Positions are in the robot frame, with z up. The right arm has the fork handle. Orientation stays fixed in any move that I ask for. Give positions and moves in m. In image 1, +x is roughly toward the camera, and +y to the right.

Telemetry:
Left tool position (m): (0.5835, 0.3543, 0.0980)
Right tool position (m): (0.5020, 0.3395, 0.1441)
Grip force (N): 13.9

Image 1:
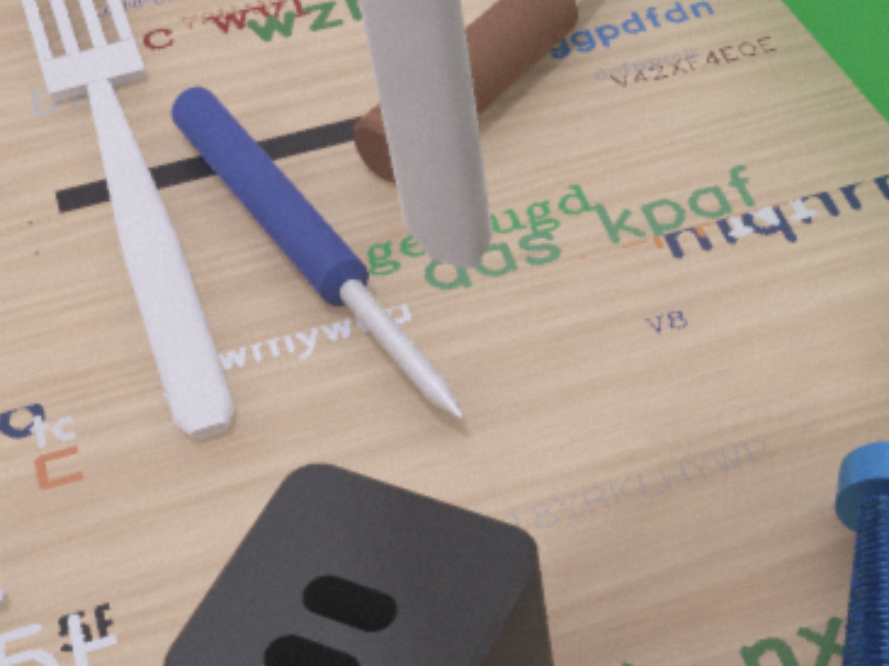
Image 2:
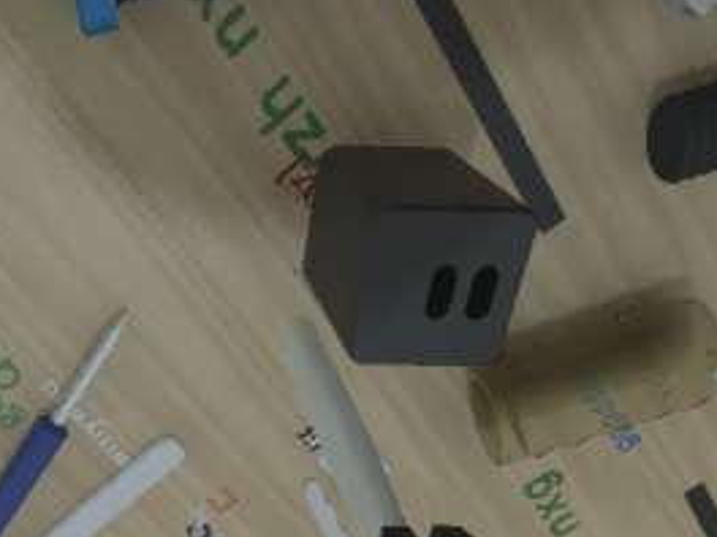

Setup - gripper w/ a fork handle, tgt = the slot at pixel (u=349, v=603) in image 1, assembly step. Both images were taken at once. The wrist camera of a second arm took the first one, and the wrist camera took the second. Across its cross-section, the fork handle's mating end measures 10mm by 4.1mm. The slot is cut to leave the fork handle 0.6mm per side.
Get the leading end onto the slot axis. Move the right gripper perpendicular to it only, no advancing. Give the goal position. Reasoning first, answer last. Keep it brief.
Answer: Now at (0.5020, 0.3395, 0.1441)
Move by (0.0300, -0.0151, 0.0000)
x: 0.5020 + 0.0300 = 0.5320
y: 0.3395 - 0.0151 = 0.3244
z: 0.1441 + 0.0000 = 0.1441
=> (0.5320, 0.3244, 0.1441)
